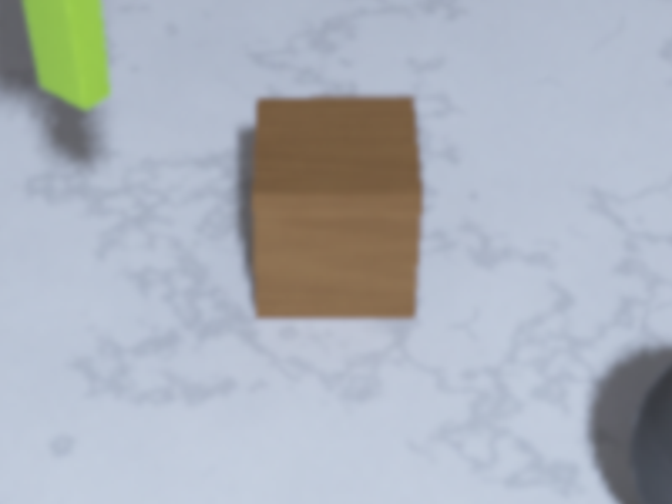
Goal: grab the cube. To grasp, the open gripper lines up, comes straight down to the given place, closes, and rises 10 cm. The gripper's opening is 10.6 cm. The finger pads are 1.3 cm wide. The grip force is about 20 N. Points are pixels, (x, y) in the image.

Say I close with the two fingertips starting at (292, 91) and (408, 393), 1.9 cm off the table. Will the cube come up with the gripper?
Yes
